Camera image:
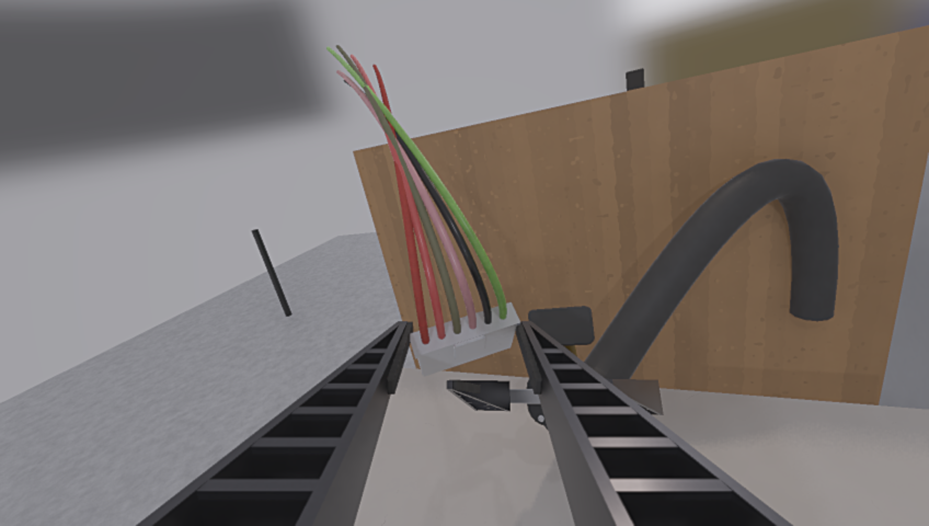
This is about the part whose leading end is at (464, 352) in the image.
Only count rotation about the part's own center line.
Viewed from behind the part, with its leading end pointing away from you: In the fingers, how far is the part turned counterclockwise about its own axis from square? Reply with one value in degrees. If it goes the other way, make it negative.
19.0
